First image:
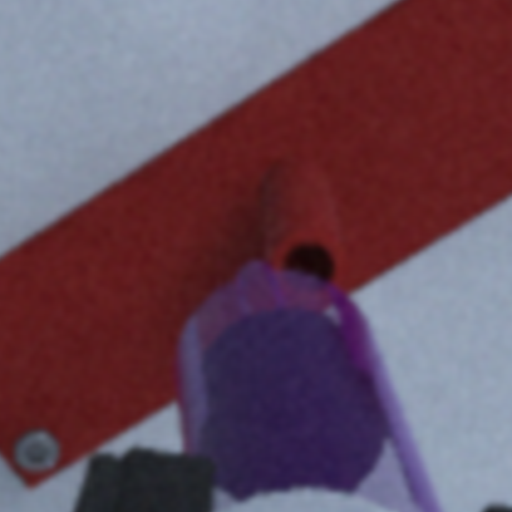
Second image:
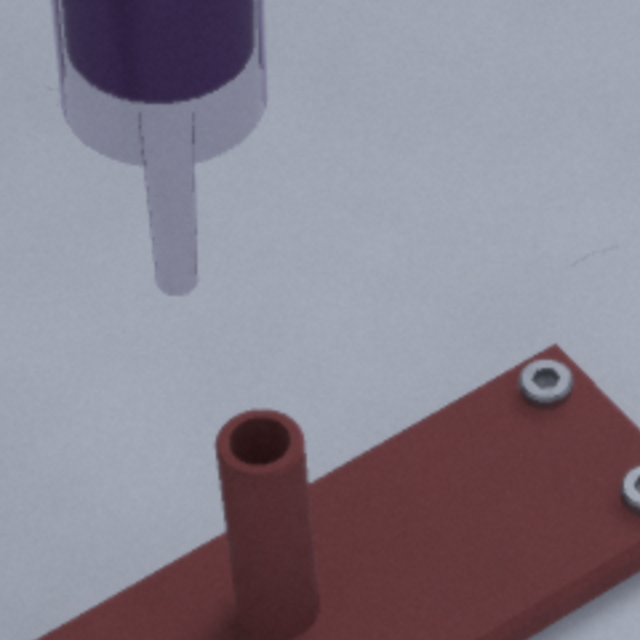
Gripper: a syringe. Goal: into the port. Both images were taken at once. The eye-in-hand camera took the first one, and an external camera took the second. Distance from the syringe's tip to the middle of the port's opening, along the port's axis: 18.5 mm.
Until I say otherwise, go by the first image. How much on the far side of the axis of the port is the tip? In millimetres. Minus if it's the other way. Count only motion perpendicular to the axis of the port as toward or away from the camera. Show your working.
The first image: tip at (256, 280), port at (308, 268)
The second image: tip at (177, 281), port at (259, 441)
Let g be the gap along the axis, d the offset away from the first image's camera, and s the offset to the right in the first image
s ≈ -5.9 mm
In the first image it looks 0.3 mm out along the axis: 0.37 g + 0.93 d + 0.04 s = 0.3
In the second image it looks 16.6 mm out along the axis: 0.63 g - 0.78 d + 0.05 s = 16.6
Solving: g = 18.4 mm, d = -6.8 mm
So: -6.8
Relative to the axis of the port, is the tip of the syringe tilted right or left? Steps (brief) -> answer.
Tip at (256, 280)
50 mm back along its center line: (306, 486)
If it were straight, that would be at (279, 507)
The difference has a component of 29.3 px right
At about 12.37 px/mm, that's 29.3 / 12.37 = 2.4 mm
Its back end leans asin(2.4 / 50) = 3° that way, so its tip points left
So: Left
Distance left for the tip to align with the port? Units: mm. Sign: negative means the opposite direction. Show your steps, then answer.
Tip at (256, 280), port at (308, 268)
Gap along the axis ≈ 18.5 mm
Pushed straight in, it lands at (250, 221)
Its miss has a component of 50.6 px left
Scale that way ≈ 8.58 px/mm
Offset = 50.6 / 8.58 = 5.9 mm
So: -5.9
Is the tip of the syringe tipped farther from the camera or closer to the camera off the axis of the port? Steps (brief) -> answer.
If it were straight, the syringe would be seen about 22° from end-on
It's seen about 20° from end-on
Its back end leans 22 - 20 = 2° closer to the camera, so its tip points farther from the camera
So: Farther
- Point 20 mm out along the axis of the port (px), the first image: (320, 335)
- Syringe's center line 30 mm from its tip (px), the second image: (161, 54)
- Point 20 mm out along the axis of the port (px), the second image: (245, 312)
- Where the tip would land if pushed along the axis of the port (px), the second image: (193, 399)
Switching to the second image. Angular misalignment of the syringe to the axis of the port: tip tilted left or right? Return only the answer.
Left
